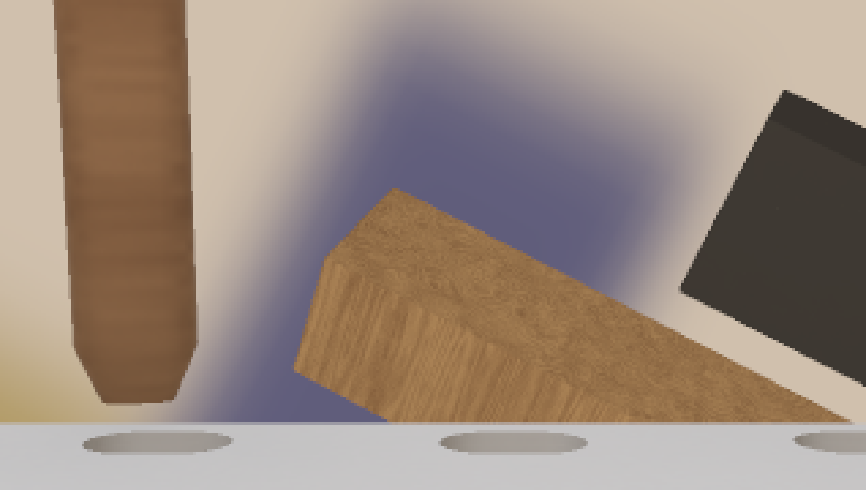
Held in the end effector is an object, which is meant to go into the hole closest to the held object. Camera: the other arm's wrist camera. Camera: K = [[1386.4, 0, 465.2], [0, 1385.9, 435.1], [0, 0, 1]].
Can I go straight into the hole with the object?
Not yet. Twist the object 16° clockwise, as seen from its tail end. Move the object 1.2 mm right and 2.3 mm towards the camera. Then guide it straight in.
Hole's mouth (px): (157, 442)
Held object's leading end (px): (138, 399)
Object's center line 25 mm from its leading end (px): (122, 43)
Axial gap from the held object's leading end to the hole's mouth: 2.8 mm
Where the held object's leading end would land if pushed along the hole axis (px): (140, 436)
